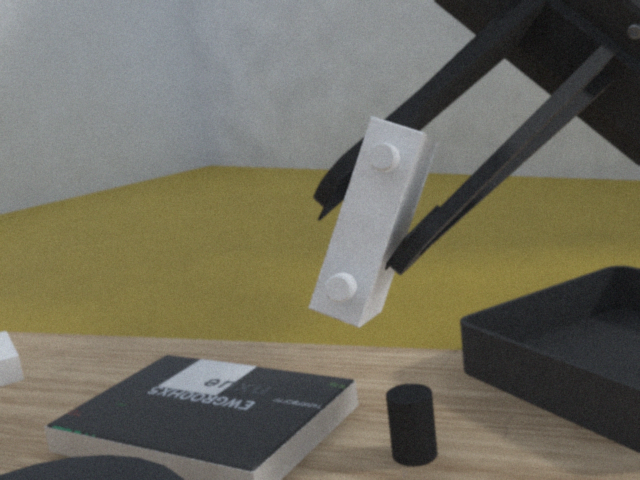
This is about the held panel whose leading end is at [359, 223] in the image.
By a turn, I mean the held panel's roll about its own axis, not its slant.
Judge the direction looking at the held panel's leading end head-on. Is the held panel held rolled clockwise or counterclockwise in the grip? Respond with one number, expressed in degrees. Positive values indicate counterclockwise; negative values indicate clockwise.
22
